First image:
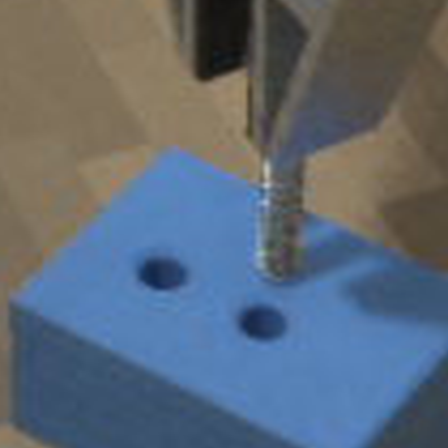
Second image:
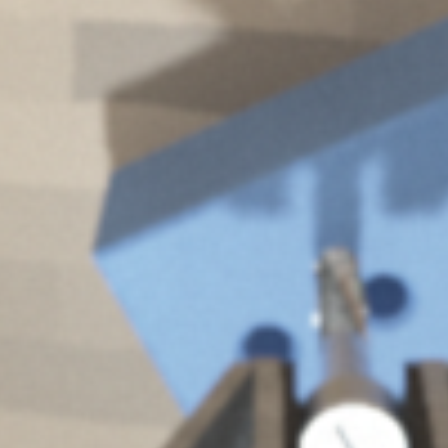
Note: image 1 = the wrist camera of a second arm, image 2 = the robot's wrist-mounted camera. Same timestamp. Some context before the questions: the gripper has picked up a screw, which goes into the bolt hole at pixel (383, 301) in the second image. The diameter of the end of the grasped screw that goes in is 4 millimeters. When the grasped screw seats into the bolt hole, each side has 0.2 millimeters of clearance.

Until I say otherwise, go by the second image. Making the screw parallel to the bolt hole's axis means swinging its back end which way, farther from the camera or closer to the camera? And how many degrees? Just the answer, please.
0 degrees

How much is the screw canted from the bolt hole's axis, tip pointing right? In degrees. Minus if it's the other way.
0

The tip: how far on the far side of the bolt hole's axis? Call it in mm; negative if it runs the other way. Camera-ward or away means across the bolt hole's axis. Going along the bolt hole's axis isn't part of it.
-4.3

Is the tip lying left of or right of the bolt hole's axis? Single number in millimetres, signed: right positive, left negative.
-3.6

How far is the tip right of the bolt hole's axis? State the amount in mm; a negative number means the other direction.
-3.6

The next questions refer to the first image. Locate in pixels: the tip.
(277,265)

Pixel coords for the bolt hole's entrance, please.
(263,317)

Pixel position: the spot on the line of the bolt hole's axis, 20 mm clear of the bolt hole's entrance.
(273,154)

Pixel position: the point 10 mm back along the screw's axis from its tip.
(282,186)

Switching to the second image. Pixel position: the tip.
(337,268)

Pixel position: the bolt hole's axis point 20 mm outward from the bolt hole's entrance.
(401,431)

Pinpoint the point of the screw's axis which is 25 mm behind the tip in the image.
(351,434)

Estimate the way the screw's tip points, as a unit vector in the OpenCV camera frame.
[0.00, -0.33, 0.94]

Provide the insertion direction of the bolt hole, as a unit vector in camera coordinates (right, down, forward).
[0.00, -0.33, 0.94]

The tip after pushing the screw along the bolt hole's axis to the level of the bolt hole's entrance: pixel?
(336,261)

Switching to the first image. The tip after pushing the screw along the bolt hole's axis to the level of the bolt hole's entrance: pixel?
(276,275)
